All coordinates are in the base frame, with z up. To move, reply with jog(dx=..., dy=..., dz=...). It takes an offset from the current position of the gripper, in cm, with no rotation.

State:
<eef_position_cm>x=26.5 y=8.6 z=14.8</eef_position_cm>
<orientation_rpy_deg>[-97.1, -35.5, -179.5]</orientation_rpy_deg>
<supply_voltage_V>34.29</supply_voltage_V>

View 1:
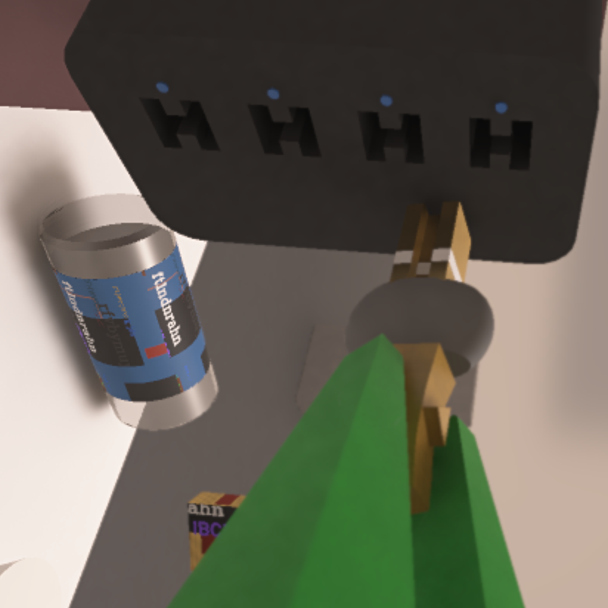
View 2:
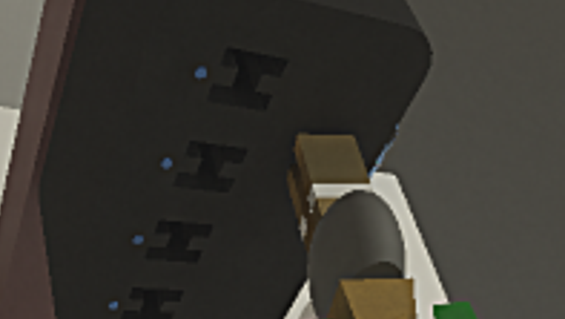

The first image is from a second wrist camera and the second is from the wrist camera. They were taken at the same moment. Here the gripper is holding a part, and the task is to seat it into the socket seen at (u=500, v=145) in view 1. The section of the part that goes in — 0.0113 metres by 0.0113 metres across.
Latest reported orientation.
[-97.1, -35.5, -179.5]
